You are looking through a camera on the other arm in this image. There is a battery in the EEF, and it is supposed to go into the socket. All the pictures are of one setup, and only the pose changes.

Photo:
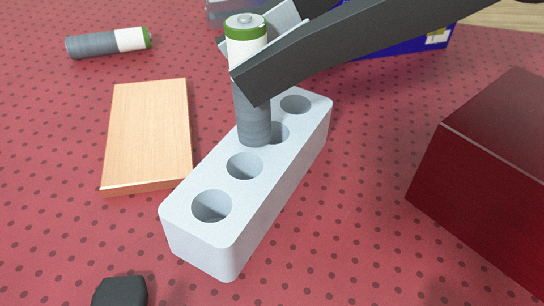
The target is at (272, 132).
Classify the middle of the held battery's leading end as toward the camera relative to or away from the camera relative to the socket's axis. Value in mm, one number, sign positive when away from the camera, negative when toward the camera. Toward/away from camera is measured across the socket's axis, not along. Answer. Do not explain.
-4.0

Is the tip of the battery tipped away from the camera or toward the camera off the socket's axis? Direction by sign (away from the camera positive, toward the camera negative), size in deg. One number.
-5

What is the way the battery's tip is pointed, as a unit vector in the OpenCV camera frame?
[0.04, 0.75, 0.67]

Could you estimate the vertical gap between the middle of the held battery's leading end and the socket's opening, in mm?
0.8 mm

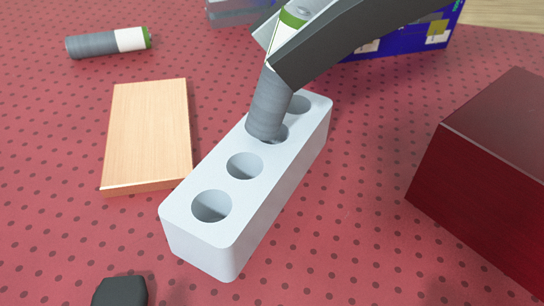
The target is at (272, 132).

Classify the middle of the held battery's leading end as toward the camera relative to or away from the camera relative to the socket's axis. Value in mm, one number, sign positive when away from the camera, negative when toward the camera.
-4.0

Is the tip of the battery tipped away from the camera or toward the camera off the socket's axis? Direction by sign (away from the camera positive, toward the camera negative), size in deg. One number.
-8

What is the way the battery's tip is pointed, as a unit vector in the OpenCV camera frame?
[-0.30, 0.75, 0.59]

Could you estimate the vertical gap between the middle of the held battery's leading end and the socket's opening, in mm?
4.8 mm

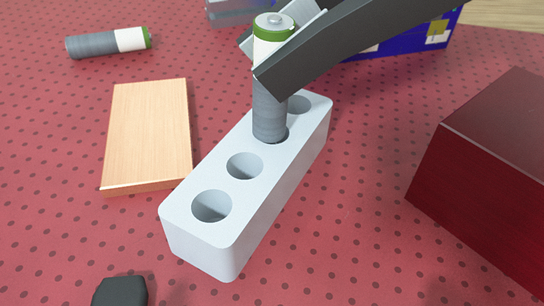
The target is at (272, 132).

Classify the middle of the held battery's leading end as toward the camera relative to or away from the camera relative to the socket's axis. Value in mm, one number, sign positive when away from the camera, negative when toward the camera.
-0.5

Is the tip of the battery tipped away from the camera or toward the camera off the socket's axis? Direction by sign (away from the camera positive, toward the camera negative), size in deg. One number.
-1

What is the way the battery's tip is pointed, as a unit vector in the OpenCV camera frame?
[-0.04, 0.70, 0.72]

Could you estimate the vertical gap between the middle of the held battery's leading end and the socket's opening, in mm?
0.6 mm

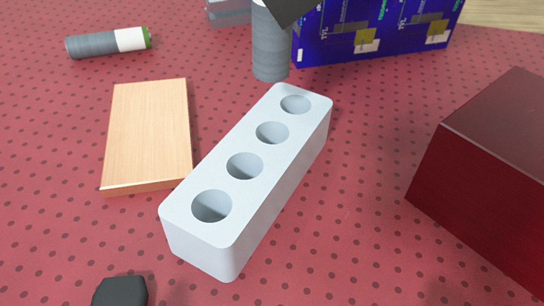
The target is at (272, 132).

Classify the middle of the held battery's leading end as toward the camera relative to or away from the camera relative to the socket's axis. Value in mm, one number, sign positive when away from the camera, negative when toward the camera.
4.5

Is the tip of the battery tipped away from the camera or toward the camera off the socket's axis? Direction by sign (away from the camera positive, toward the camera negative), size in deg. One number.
2

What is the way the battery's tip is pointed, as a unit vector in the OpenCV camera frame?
[-0.03, 0.66, 0.75]

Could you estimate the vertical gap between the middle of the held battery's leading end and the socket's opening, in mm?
27.7 mm

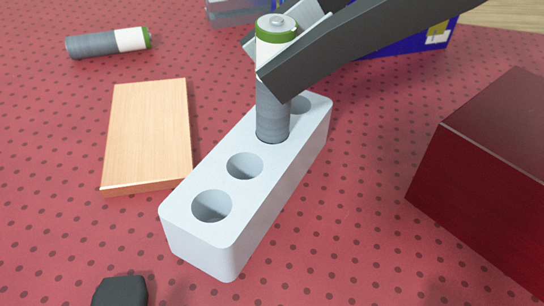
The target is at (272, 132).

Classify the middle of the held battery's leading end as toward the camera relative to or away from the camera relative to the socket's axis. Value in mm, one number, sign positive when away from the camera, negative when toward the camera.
0.0

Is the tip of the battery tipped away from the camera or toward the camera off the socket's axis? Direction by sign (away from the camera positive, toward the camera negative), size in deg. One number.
0

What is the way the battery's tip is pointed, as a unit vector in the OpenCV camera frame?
[-0.03, 0.69, 0.72]

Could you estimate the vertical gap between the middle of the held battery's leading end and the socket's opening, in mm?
0.1 mm

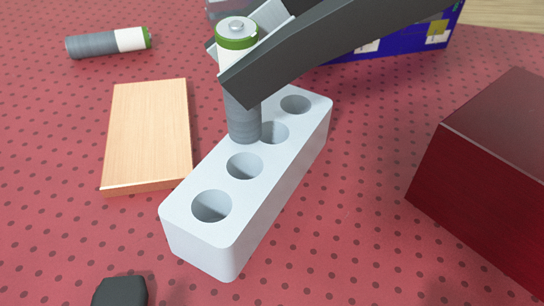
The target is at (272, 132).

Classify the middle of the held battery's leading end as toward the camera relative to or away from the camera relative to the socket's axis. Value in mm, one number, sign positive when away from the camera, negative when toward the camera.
-1.6

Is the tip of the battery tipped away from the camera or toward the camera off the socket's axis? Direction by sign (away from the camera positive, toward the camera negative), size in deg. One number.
4

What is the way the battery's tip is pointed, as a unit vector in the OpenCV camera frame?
[0.00, 0.63, 0.78]

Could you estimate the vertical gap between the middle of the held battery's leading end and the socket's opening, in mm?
1.4 mm
